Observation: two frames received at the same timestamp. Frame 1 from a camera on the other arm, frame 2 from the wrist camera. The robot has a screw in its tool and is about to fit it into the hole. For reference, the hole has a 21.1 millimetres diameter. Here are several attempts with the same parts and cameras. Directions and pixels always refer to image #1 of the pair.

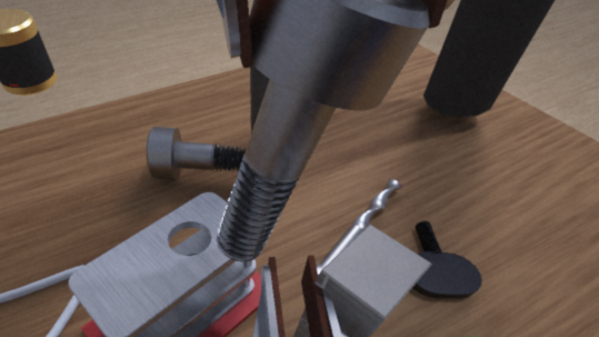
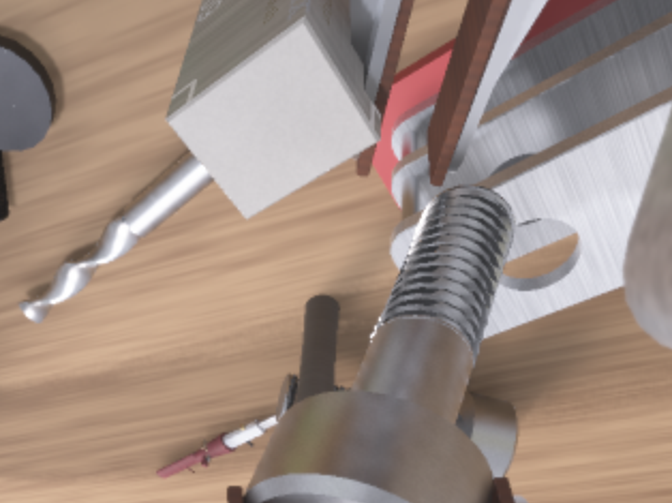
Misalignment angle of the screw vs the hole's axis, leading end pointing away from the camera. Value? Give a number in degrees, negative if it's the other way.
-2

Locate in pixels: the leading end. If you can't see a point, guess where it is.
[238, 244]

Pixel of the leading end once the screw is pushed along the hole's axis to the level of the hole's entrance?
[237, 265]

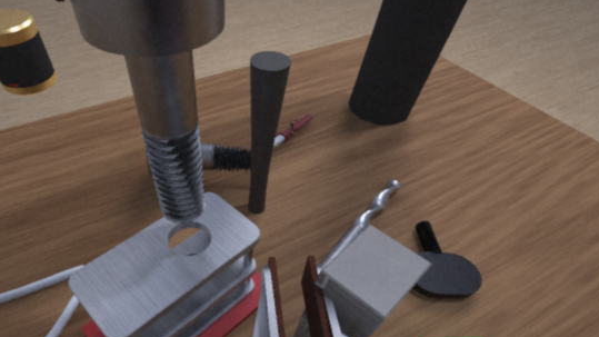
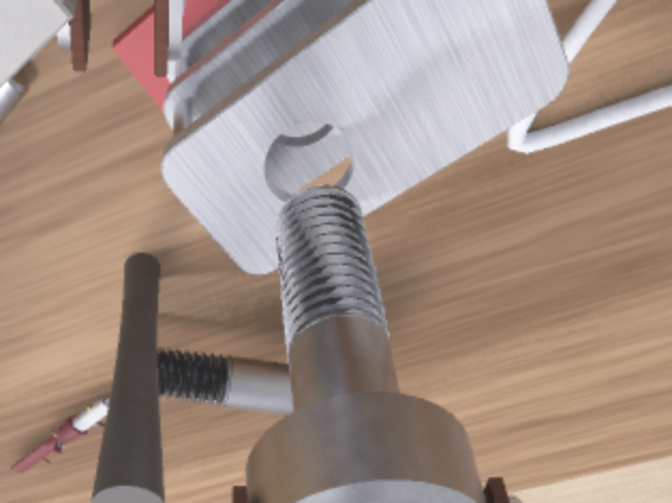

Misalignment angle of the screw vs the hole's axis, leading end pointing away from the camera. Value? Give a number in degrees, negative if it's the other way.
0

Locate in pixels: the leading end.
[183, 207]

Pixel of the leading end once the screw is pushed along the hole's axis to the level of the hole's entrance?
[187, 233]

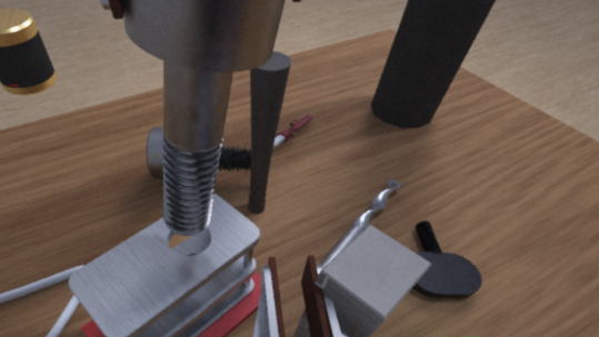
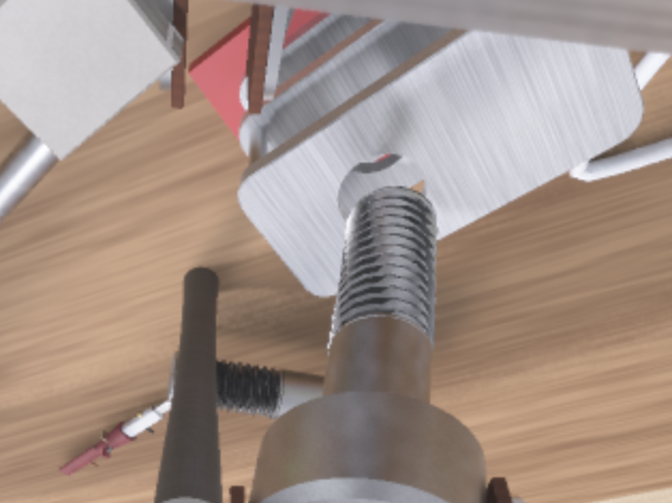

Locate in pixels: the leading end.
[186, 219]

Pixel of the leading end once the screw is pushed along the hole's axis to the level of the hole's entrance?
[190, 245]

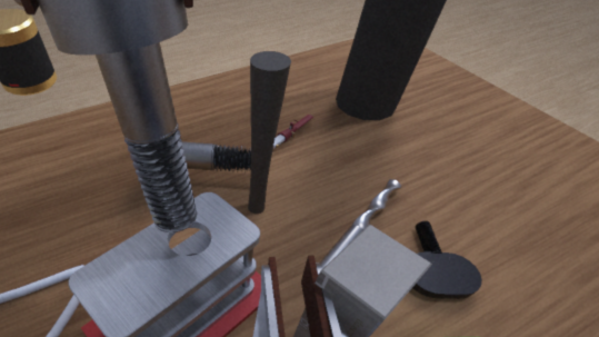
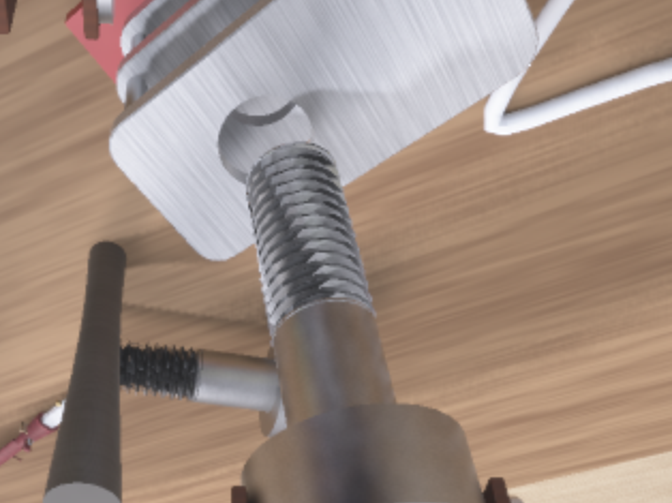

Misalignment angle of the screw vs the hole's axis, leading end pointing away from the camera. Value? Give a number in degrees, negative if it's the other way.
-9

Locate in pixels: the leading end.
[175, 218]

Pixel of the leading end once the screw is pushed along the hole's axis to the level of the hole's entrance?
[179, 238]

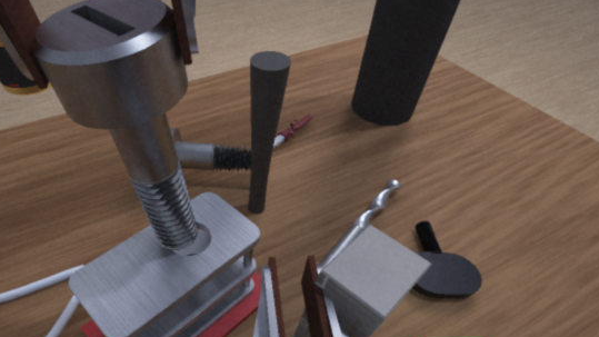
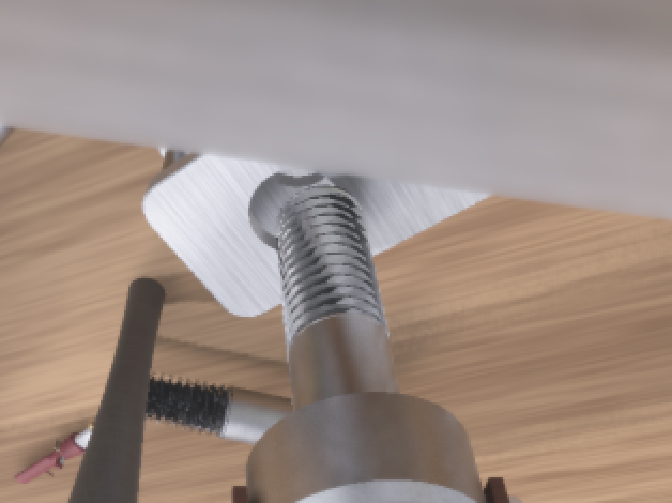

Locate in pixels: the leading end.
[178, 234]

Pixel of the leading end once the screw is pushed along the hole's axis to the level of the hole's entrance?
[178, 236]

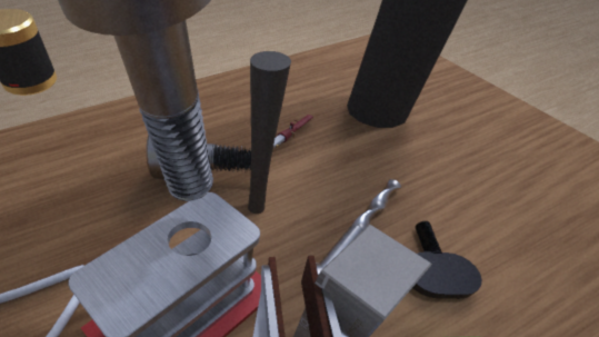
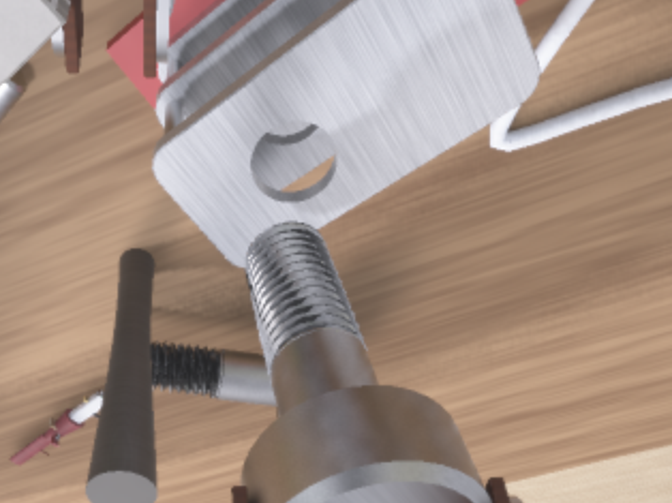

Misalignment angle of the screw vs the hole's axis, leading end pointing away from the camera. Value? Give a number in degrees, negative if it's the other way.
6

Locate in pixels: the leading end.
[190, 183]

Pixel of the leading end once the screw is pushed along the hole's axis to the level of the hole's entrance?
[195, 225]
